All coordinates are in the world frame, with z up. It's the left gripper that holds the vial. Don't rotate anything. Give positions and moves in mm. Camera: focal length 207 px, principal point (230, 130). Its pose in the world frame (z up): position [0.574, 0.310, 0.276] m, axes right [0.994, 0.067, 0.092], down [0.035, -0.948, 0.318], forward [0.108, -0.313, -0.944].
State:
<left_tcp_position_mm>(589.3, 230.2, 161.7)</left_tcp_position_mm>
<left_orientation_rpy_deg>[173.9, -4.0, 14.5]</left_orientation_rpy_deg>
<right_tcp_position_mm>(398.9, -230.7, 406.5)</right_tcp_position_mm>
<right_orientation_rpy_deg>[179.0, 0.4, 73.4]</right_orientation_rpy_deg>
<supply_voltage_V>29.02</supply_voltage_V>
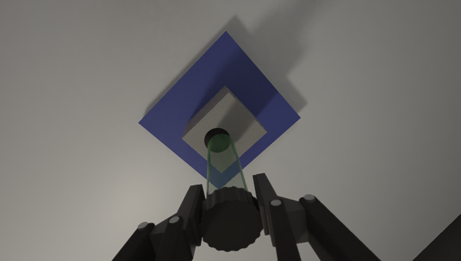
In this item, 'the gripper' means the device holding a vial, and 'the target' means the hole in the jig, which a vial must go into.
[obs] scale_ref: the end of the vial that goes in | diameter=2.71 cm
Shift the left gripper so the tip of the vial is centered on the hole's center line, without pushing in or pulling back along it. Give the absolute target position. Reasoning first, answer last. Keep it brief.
Now at (589.3, 230.2, 161.7)
Move by (-3.6, 2.4, 0.0)
x: 589.3 - 3.6 = 585.7
y: 230.2 + 2.4 = 232.6
z: 161.7 + 0.0 = 161.7
So: (585.7, 232.6, 161.7)
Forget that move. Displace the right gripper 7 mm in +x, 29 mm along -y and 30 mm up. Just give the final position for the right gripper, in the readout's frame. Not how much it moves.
(405.9, -259.7, 436.5)
